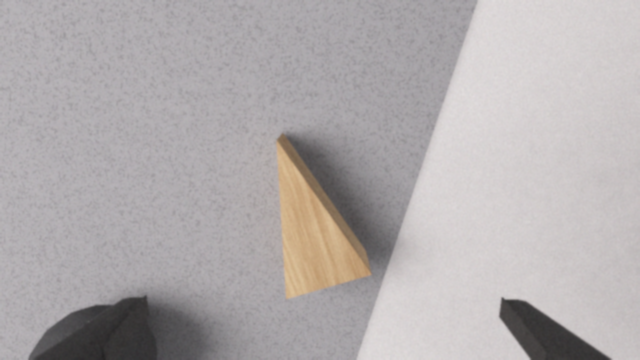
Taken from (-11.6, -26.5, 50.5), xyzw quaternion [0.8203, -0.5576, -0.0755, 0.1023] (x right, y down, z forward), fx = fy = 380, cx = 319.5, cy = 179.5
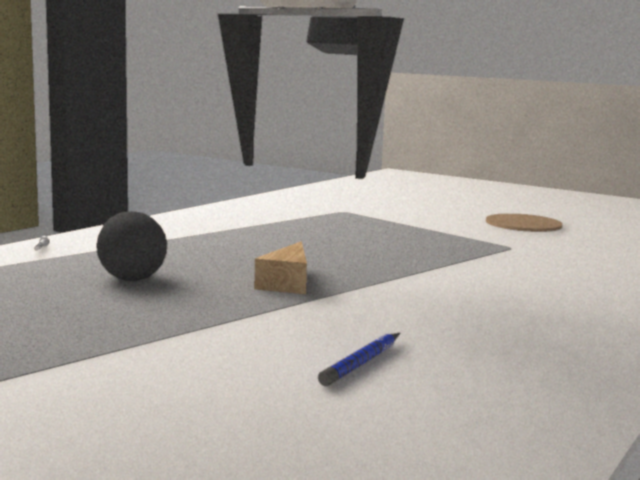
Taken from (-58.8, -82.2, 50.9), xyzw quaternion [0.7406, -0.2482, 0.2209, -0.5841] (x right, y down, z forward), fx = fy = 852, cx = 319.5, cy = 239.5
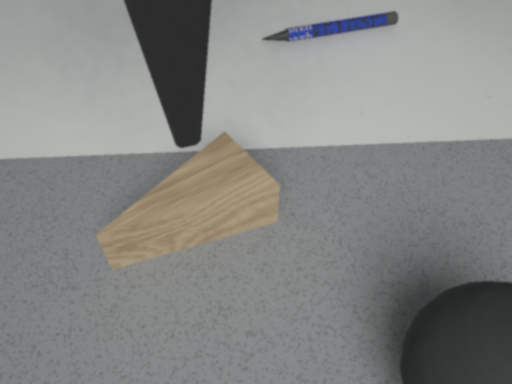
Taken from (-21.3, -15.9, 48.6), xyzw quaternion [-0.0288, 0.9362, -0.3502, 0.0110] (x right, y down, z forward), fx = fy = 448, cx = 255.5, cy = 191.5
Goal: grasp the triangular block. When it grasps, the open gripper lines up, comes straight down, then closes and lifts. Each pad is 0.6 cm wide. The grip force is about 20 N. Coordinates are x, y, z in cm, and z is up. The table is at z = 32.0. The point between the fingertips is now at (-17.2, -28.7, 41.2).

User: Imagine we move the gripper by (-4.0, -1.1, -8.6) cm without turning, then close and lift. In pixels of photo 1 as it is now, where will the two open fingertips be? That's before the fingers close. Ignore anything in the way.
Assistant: (221, 279) and (407, 280)

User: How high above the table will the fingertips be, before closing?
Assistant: 0.5 cm

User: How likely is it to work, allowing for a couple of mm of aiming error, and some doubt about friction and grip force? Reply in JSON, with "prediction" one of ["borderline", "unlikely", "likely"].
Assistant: {"prediction": "unlikely"}
